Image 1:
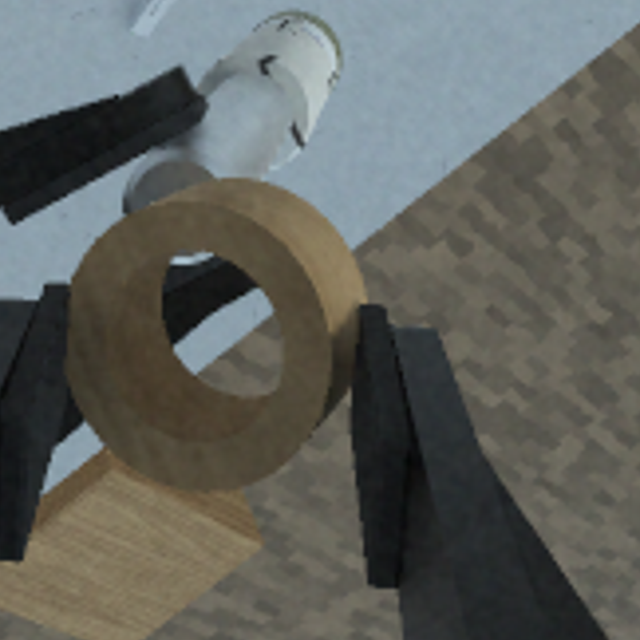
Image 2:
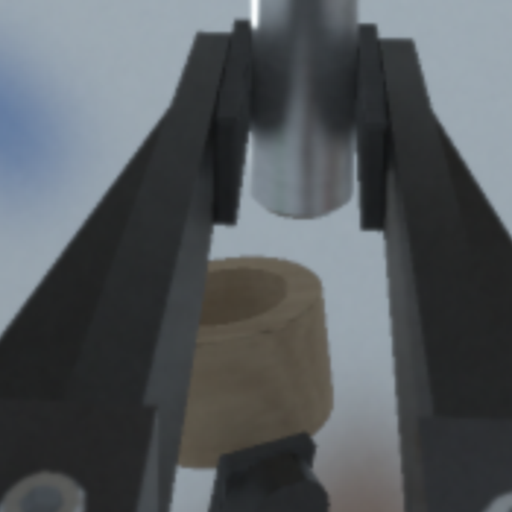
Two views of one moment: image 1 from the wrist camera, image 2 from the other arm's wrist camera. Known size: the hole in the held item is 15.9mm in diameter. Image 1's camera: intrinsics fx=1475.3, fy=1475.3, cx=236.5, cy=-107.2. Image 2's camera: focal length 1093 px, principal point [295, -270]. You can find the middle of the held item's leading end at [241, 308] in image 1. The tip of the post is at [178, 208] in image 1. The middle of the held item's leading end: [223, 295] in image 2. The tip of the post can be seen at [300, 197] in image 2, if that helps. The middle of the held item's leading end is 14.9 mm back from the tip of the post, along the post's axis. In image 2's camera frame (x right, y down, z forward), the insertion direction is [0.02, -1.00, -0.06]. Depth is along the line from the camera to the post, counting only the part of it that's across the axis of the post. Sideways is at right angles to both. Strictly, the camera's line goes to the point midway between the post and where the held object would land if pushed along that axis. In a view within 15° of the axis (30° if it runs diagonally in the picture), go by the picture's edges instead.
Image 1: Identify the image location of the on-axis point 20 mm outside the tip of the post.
[140, 258]
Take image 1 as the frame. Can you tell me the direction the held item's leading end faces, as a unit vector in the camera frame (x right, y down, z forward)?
[0.32, 0.03, 0.95]
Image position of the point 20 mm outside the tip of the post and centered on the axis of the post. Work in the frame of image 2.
[296, 363]
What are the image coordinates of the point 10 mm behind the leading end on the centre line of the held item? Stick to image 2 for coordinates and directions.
[231, 382]
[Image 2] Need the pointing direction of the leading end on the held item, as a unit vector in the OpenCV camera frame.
[-0.10, -0.99, 0.09]
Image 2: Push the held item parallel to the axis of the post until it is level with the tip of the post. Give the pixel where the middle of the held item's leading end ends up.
[225, 175]
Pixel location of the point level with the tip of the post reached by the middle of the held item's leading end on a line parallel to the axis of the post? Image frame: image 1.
[260, 266]
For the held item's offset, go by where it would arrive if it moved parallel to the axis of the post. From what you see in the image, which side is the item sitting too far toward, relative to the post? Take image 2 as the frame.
The left
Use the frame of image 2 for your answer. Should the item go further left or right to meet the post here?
right
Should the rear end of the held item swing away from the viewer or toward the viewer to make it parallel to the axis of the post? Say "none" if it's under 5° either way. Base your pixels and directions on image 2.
Away
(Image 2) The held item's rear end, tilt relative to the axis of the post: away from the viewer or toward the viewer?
Toward
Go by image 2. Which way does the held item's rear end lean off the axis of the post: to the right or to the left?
Right
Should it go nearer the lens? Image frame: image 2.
Yes
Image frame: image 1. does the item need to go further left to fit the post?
yes
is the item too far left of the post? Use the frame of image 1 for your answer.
no
